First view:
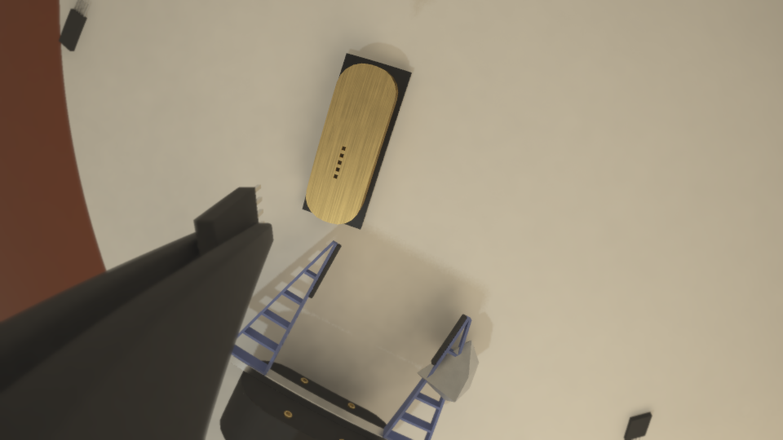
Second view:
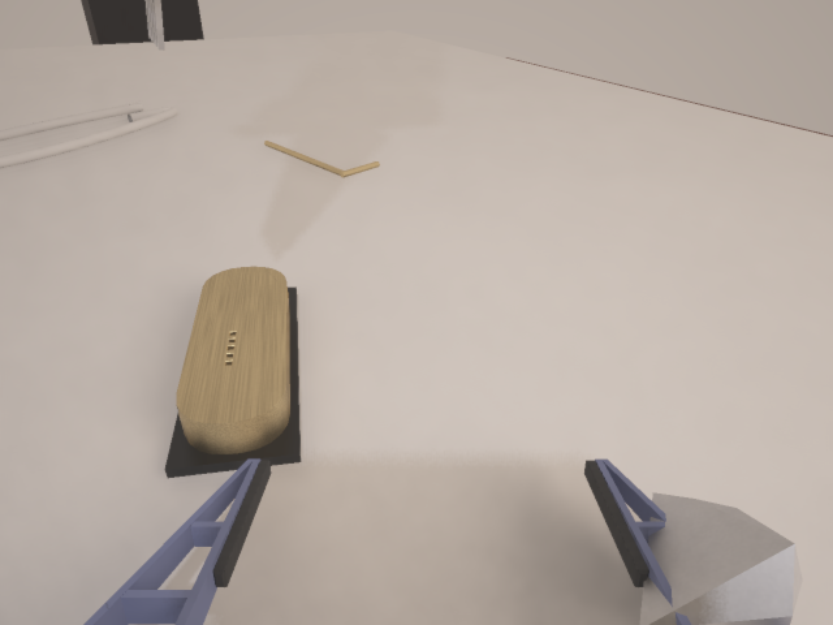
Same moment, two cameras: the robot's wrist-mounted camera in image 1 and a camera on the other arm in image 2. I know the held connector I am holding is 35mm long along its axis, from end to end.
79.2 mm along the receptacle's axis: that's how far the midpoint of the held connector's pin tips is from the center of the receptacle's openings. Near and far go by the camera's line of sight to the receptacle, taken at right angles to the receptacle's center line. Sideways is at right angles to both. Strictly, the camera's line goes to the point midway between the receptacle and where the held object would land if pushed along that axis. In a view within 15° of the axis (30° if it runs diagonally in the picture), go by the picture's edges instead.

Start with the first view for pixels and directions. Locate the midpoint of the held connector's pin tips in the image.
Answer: [261, 210]

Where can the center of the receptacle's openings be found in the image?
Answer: [339, 162]

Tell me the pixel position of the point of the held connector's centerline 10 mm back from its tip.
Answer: [249, 222]

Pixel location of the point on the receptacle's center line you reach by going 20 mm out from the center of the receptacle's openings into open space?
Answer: [328, 171]

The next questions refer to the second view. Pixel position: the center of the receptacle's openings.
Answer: [230, 347]

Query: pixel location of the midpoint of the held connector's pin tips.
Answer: [156, 43]

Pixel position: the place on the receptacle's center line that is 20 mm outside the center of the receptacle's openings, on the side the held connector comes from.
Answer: [219, 288]

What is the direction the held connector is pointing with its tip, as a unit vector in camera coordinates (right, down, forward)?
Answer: [-0.15, 0.84, 0.51]

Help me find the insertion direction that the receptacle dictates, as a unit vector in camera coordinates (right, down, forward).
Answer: [-0.04, 0.83, 0.56]

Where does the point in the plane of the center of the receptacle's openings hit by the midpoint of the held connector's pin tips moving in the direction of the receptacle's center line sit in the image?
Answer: [218, 349]

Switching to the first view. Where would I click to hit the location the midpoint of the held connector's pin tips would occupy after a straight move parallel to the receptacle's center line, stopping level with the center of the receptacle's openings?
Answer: [332, 161]

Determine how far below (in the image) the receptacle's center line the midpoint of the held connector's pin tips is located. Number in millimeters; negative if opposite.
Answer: -1

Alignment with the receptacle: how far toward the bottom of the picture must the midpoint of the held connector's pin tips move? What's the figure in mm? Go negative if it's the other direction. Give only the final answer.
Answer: 1

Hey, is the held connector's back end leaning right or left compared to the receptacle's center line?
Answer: Right

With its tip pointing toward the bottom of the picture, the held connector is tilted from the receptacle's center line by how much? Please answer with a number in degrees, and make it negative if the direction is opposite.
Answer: -1

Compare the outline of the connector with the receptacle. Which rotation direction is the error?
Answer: Counterclockwise

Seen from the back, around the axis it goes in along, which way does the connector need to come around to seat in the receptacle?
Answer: Clockwise

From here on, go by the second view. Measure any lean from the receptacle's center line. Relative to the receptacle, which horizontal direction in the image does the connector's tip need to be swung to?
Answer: Right

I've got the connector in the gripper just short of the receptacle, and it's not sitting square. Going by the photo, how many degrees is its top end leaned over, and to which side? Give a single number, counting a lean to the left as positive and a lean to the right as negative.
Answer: -7°
